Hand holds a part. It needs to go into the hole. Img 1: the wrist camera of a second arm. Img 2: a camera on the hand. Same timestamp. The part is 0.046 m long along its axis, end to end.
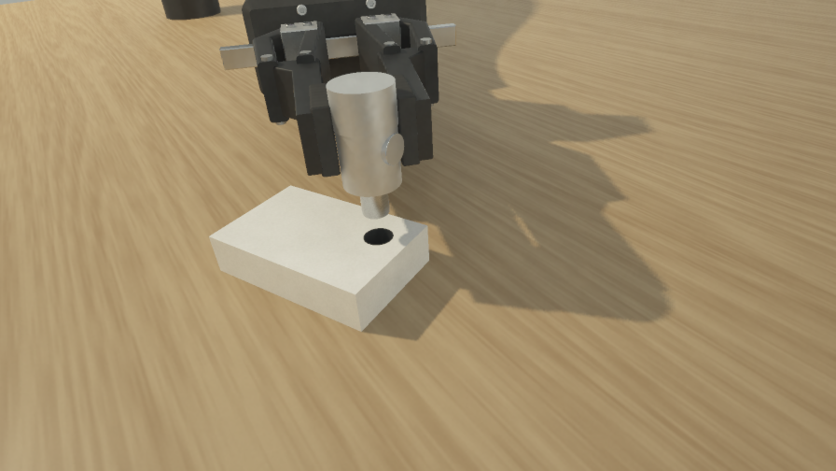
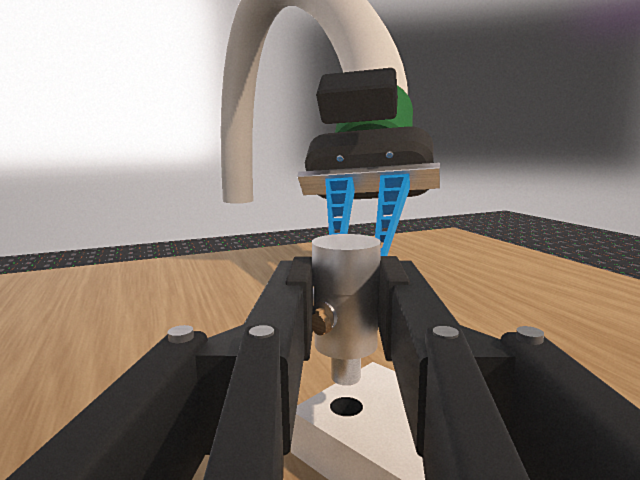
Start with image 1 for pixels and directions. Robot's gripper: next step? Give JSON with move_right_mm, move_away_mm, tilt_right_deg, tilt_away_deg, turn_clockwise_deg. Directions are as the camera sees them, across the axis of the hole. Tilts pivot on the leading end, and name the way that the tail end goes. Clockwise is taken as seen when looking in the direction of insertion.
{"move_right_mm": -0.2, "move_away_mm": 0.0, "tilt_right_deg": 0, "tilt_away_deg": 0, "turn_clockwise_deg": 0}
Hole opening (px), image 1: [378, 236]
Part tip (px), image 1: [376, 212]
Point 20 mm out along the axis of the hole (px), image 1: [372, 188]
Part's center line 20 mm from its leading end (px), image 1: [370, 160]
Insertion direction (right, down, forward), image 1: [0.05, 0.82, 0.56]
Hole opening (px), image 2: [346, 406]
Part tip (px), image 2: [345, 377]
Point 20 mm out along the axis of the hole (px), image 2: [346, 351]
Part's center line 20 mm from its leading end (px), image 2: [345, 321]
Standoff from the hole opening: 10.4 mm
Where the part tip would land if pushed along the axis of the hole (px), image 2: [345, 406]
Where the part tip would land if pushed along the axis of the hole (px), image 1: [379, 236]
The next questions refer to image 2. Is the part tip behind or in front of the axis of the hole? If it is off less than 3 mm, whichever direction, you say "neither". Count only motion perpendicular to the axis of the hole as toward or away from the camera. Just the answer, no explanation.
neither
